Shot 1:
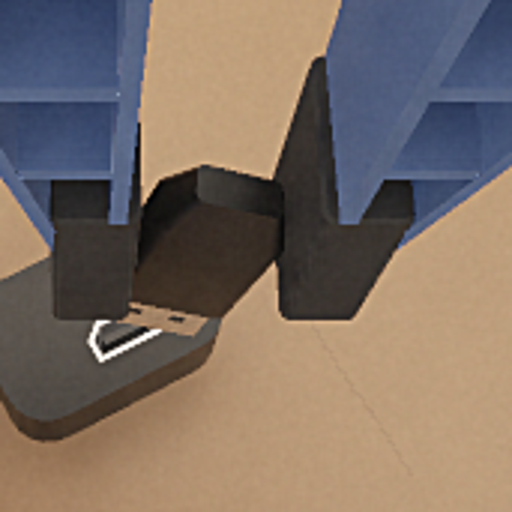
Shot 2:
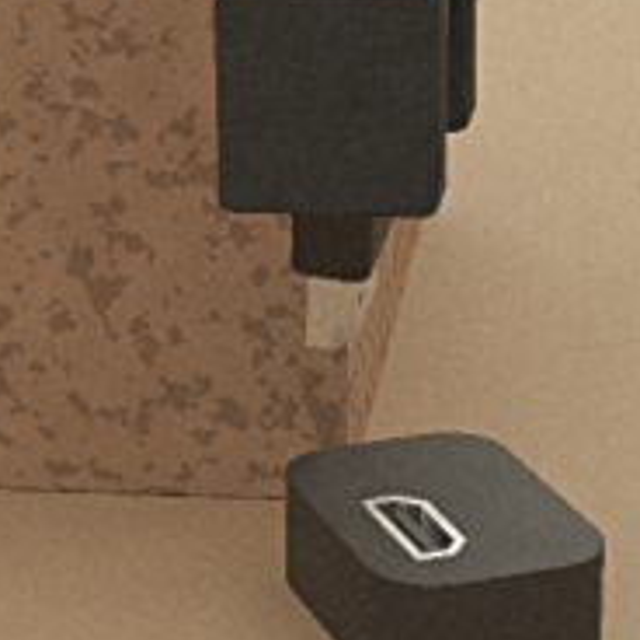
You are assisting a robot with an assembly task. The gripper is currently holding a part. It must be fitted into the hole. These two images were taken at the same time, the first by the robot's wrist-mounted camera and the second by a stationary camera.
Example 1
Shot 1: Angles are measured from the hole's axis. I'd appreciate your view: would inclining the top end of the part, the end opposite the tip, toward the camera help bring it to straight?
Yes
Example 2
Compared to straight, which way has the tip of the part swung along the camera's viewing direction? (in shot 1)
Toward the camera
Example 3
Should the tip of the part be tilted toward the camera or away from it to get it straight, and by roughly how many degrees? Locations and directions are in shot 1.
Away from the camera, 7°
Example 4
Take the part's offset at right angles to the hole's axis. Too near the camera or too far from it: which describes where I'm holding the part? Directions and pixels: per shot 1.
Too near the camera.
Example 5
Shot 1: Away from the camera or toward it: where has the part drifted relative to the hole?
Toward it
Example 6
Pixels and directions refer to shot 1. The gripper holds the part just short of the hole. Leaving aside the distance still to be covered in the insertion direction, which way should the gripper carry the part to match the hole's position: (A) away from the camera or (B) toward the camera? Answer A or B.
A
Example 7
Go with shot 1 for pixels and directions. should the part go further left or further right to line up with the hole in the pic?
further left
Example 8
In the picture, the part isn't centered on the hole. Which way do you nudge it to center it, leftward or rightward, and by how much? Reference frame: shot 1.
Leftward, 1.6 mm
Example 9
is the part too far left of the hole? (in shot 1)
no
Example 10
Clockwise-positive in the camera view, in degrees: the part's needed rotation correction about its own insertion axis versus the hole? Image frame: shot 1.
-33°
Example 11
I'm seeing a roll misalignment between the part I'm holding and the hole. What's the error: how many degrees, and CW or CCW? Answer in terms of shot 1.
33° CW
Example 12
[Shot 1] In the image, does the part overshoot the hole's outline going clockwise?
Yes.
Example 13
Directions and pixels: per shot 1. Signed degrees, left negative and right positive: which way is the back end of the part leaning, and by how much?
+15°
